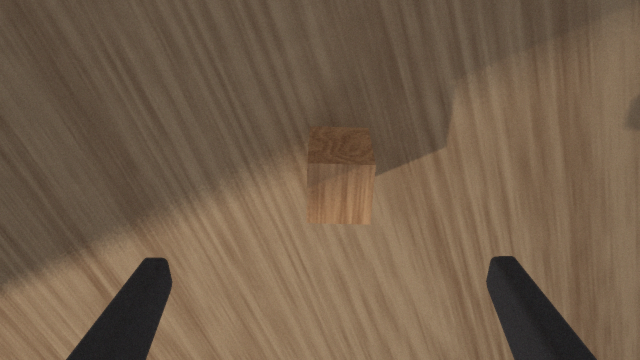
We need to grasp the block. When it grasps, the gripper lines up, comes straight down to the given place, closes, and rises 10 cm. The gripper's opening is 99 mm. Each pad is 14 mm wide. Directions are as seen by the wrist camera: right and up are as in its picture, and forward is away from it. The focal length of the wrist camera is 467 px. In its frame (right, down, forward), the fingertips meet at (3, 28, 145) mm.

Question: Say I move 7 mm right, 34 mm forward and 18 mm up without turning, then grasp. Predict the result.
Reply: It's held firmly, and lifts cleanly.
